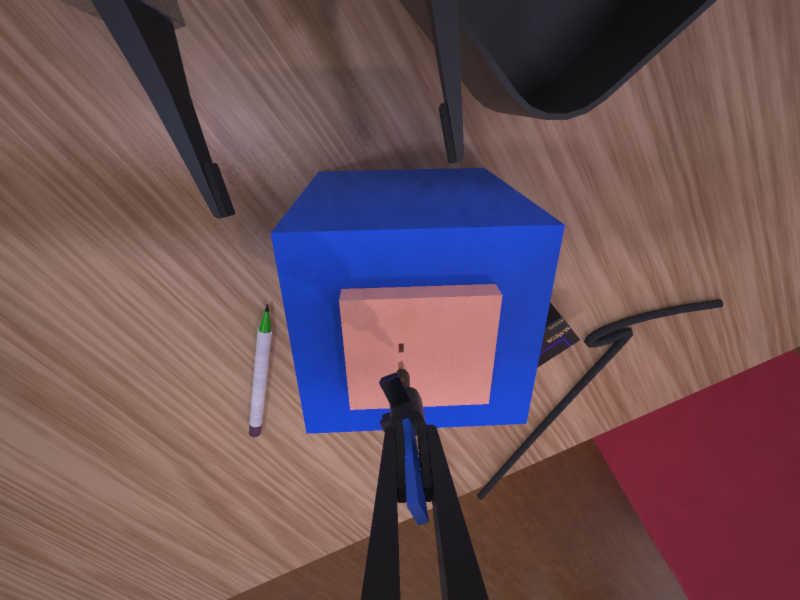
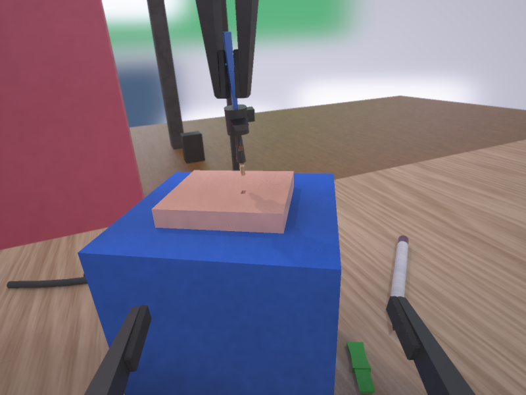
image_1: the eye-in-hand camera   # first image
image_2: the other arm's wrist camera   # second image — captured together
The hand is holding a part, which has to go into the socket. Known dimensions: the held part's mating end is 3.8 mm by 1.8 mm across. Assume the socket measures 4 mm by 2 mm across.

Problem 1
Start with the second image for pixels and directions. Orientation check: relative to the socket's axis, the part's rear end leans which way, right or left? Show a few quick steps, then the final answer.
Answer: Tip at [242, 174]
50 mm back along its center line: [229, 60]
If it were straight, that would be at [233, 59]
The difference has a component of 4.0 px left
At about 2.46 px/mm, that's 4.0 / 2.46 = 1.6 mm
Its rear end leans asin(1.6 / 50) = 2° that way, so its tip points right
Answer: left
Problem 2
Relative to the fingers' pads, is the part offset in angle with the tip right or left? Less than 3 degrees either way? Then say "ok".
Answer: ok
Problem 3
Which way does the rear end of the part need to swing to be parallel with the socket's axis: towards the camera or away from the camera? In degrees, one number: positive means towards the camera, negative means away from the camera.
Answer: -5
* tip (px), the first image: [401, 365]
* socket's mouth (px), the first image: [401, 348]
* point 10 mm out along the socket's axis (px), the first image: [402, 364]
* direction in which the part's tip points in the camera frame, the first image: [-0.05, -0.39, 0.92]
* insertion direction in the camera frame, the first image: [-0.05, -0.47, 0.88]
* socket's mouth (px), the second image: [243, 191]
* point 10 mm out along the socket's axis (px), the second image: [241, 172]
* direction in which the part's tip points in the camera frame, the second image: [0.08, 0.88, 0.48]
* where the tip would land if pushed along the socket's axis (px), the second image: [244, 190]
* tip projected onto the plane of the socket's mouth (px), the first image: [400, 351]
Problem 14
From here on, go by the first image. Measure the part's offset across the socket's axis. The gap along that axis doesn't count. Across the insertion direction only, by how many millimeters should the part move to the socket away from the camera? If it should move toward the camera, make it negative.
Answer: -1.5 mm
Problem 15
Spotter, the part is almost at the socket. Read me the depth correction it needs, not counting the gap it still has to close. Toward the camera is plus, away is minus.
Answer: +1.5 mm
